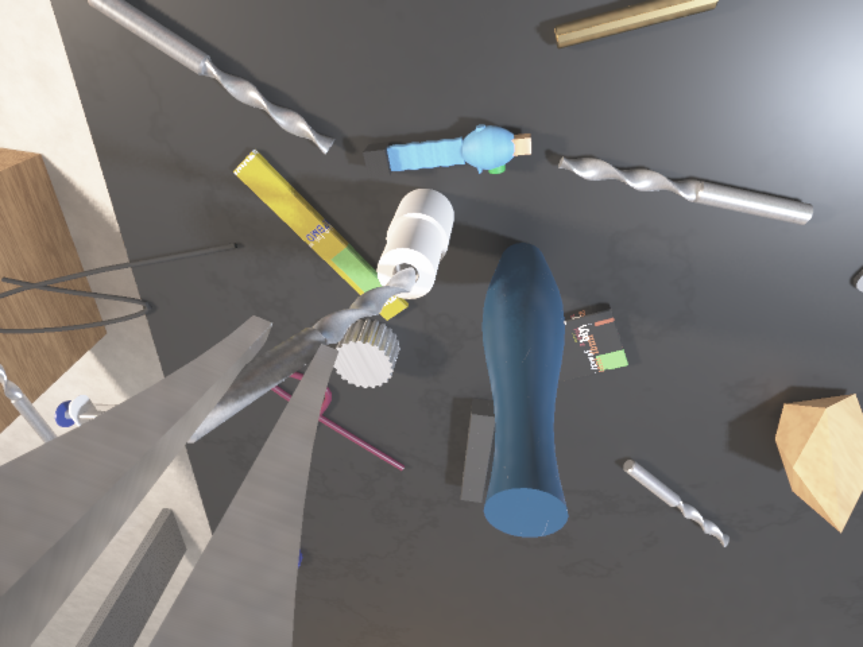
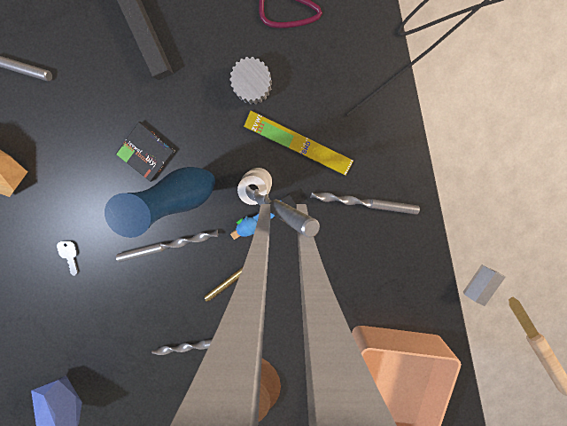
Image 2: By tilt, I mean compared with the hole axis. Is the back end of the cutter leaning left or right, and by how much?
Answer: Right, 22°
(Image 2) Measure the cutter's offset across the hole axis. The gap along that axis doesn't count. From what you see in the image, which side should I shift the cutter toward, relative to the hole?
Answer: The right
